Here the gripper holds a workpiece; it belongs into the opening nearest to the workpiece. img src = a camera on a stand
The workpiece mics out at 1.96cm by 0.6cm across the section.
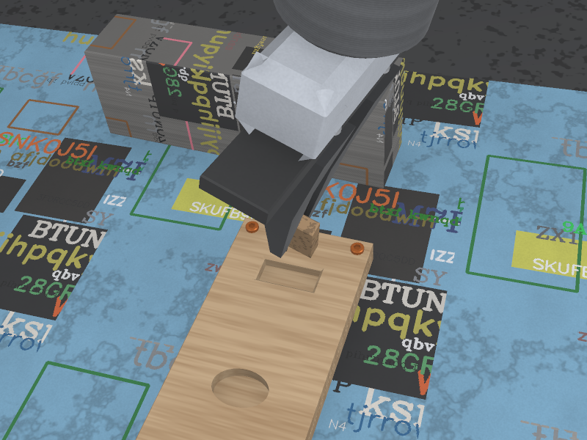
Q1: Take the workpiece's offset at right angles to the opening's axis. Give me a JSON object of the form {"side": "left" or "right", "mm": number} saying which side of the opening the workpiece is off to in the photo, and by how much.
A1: {"side": "right", "mm": 3.4}
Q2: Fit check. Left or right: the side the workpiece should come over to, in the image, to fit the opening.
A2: Left
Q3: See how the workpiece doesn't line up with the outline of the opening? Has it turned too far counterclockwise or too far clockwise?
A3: clockwise
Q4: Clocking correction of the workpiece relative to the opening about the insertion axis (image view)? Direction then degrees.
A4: CCW 10.9 deg
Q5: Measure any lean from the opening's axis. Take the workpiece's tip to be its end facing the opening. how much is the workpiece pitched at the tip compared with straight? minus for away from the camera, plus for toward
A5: -21.3°
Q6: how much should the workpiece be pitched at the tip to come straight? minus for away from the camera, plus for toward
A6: +21.3°
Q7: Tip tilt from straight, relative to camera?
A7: 21.3° away from the camera.
